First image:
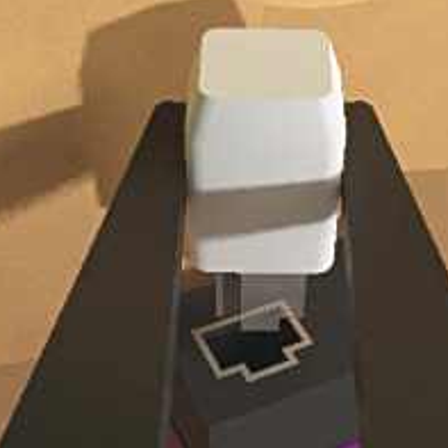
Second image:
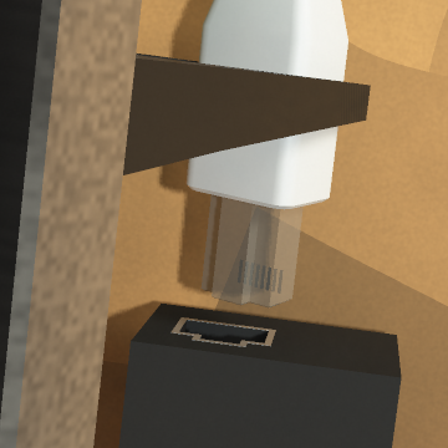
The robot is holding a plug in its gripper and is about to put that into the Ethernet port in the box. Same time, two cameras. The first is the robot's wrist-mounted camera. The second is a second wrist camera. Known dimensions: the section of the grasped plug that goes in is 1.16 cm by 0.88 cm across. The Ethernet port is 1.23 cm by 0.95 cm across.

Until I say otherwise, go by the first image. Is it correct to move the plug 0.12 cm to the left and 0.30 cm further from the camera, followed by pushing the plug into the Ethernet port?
Not yet. That move goes the wrong way. Swing the plug's tail end 2° further from the camera, pivoting on its tip. Twist it 26° anticlockwise, as seen from its tail end. Move the plug 0.12 cm to the left and 0.30 cm nearer to the camera. Then slide it straight in.
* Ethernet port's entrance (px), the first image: (251, 337)
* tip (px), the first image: (259, 299)
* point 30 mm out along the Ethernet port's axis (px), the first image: (249, 192)
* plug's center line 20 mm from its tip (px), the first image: (262, 207)
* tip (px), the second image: (246, 295)
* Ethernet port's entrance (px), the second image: (224, 331)
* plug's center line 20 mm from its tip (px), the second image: (261, 160)
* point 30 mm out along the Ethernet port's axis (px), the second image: (249, 125)
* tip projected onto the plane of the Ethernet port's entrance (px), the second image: (242, 329)
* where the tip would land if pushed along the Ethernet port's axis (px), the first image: (260, 321)
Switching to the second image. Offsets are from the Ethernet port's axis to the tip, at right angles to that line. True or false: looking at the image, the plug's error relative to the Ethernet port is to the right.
True
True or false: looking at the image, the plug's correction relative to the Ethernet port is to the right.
False
